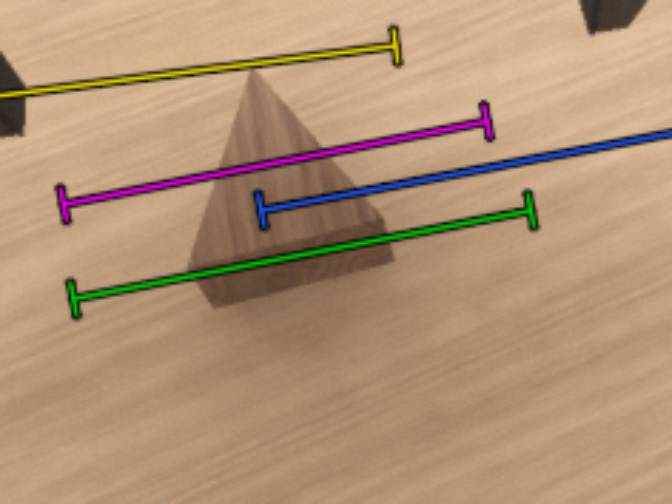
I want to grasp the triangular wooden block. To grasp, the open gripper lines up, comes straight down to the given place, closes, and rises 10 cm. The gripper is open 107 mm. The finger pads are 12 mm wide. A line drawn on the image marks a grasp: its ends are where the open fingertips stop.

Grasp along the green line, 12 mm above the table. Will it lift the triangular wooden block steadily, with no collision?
Yes
